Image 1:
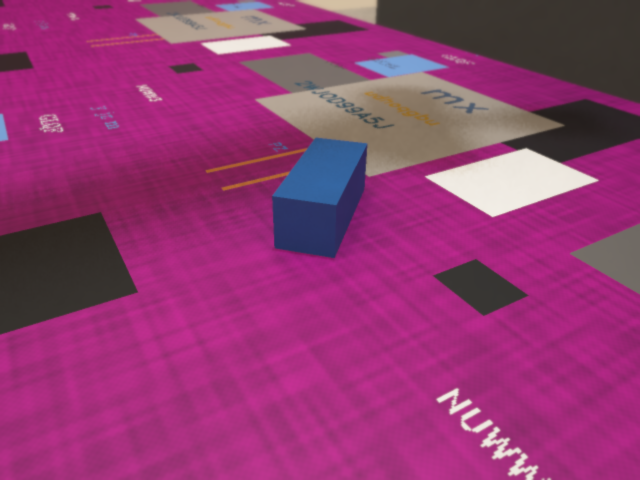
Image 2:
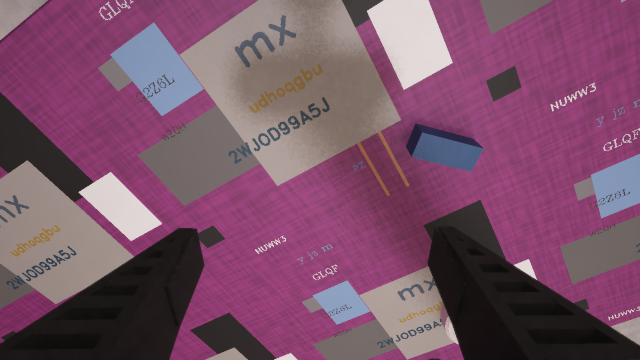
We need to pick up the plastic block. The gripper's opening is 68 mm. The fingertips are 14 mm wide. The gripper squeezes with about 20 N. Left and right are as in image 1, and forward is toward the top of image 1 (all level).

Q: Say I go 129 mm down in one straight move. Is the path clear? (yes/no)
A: yes
